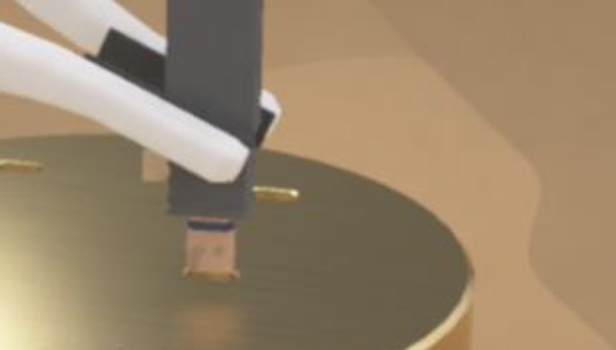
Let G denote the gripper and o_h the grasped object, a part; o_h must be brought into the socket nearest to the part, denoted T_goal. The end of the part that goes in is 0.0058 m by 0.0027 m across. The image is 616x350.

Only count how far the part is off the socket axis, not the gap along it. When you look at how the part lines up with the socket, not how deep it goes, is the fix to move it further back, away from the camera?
Yes
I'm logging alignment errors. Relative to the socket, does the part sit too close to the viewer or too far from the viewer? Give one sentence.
It sits too close to the viewer.
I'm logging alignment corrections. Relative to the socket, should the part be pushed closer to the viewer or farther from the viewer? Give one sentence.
It should be pushed farther from the viewer.
